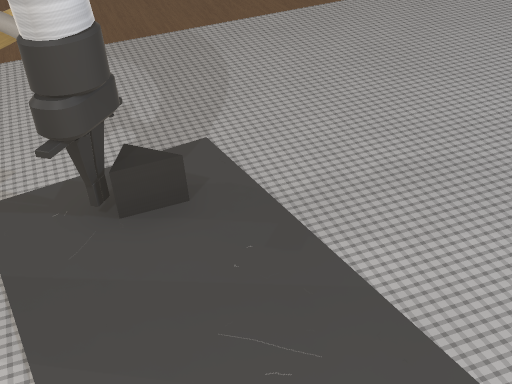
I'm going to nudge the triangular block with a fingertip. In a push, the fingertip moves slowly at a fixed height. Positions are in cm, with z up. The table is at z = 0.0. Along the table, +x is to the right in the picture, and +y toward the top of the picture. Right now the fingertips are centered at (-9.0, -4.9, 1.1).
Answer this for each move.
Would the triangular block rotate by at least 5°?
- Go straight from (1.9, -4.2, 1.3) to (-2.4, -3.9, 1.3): No
